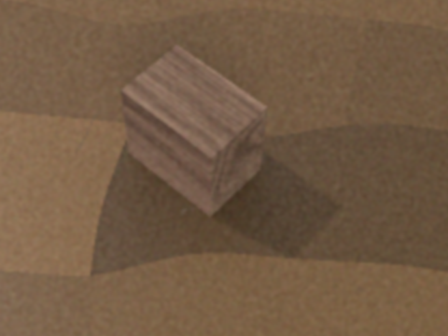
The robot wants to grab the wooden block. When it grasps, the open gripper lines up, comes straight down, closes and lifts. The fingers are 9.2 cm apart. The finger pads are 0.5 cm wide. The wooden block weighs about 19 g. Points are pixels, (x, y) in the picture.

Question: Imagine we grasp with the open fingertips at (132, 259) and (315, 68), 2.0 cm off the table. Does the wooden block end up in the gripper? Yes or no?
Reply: Yes
